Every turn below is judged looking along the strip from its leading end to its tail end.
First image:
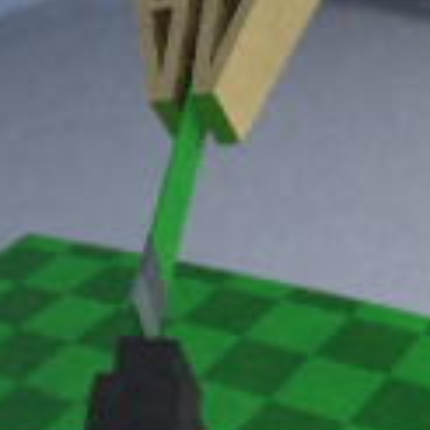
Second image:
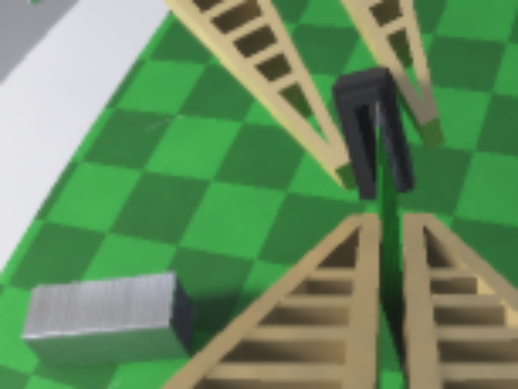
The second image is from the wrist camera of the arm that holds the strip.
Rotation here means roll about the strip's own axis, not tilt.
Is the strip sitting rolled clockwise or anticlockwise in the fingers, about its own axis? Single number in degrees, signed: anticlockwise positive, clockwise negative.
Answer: -13
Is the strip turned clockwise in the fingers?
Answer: Yes
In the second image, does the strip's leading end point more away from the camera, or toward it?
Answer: Away
